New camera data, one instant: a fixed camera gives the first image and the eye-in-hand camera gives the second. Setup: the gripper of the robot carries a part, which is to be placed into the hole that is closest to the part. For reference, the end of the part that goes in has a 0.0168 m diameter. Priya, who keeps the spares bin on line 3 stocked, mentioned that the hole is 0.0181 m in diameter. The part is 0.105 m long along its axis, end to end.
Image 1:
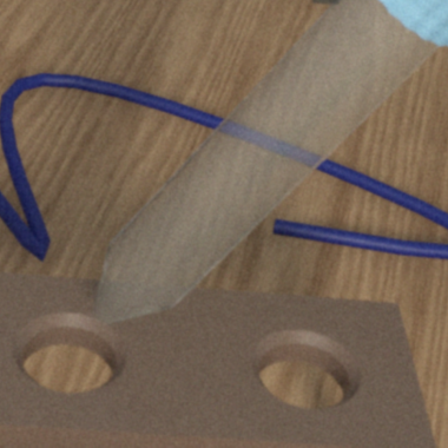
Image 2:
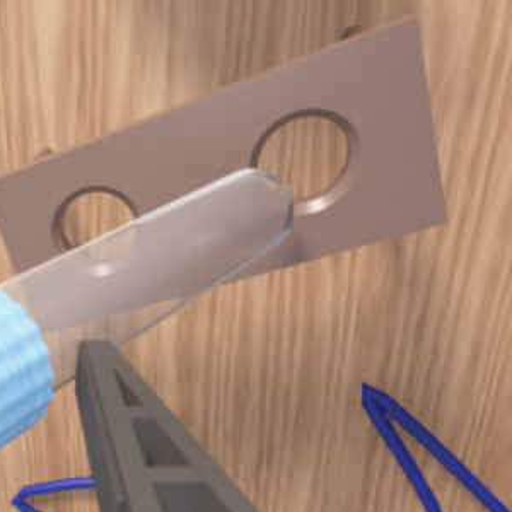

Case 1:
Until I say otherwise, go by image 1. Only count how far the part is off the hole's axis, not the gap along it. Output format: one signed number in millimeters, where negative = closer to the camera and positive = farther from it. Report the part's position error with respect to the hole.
3.5

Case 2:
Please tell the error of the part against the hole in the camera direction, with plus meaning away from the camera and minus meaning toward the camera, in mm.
+3.5 mm

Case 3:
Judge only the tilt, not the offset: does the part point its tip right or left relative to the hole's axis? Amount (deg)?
Left, 26°

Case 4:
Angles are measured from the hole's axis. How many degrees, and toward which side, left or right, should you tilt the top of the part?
26 degrees, left

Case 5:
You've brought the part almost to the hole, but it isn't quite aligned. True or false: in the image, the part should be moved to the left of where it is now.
True

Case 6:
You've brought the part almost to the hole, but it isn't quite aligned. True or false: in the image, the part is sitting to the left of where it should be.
False

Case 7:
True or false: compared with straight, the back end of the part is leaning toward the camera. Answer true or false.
true

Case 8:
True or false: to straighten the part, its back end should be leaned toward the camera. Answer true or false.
false
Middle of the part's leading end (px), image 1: [102, 314]
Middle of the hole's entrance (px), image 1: [70, 351]
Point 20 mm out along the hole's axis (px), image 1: [81, 271]
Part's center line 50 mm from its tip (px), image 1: [255, 158]
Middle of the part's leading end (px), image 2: [283, 194]
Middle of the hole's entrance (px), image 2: [304, 163]
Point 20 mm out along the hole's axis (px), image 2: [314, 187]
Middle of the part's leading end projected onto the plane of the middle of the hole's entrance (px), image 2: [280, 185]
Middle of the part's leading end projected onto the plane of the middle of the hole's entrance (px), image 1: [98, 342]

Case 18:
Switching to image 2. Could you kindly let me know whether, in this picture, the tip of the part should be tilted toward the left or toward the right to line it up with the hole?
The tip should be tilted toward the left.
